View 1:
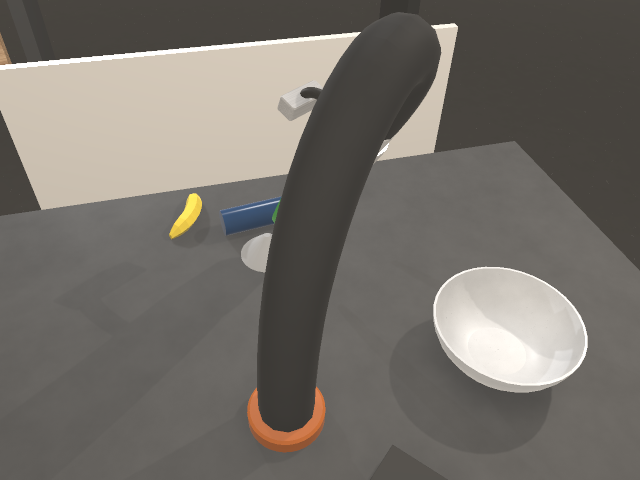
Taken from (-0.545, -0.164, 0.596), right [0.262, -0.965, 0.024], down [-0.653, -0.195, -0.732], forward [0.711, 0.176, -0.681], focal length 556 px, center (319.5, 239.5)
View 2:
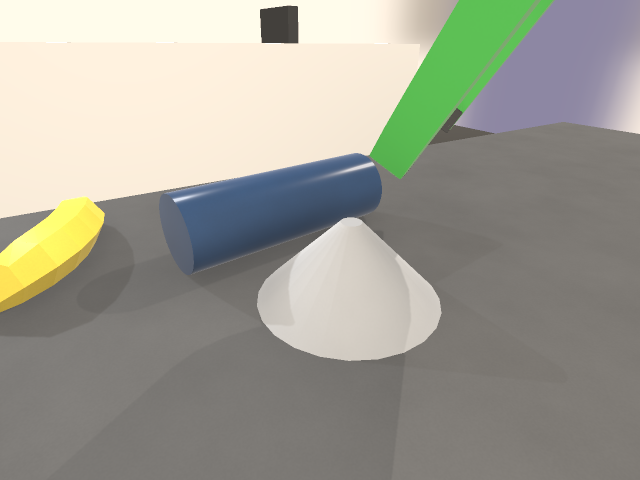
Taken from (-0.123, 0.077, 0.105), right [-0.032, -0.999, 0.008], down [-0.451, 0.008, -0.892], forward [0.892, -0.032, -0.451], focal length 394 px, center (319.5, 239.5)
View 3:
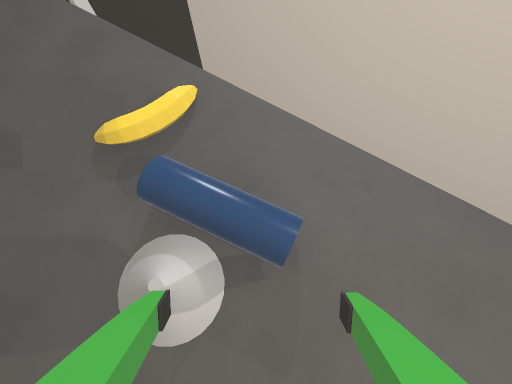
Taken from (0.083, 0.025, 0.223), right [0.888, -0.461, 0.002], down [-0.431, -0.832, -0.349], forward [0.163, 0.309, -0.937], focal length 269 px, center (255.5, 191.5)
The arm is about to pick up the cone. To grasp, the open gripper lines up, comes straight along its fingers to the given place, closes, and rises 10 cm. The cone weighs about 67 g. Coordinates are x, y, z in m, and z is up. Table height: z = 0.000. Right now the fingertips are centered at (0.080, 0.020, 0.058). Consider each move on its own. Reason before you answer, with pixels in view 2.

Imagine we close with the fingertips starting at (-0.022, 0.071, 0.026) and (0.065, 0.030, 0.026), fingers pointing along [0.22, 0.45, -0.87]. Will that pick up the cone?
Open fingertips: (325, 314) and (397, 210)
Their height above the table: 0.026 m
Way in: clear.
The fingers overlap it by 0.007 m from their tips.
They meet a corner or a slope.
That's too steep for friction to hold.
Answer: No

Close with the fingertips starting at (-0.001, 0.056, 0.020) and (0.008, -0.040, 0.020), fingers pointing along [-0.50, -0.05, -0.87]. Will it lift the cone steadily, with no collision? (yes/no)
Open fingertips: (364, 293) and (596, 278)
Their height above the table: 0.020 m
Way in: a finger hits the cone at (356, 257).
Answer: no
